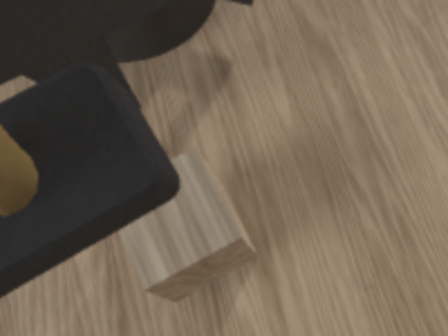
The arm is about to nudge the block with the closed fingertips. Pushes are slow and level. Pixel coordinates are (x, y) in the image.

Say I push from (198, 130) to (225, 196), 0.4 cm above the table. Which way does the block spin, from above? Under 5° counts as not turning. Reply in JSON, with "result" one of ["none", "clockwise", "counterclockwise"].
{"result": "clockwise"}
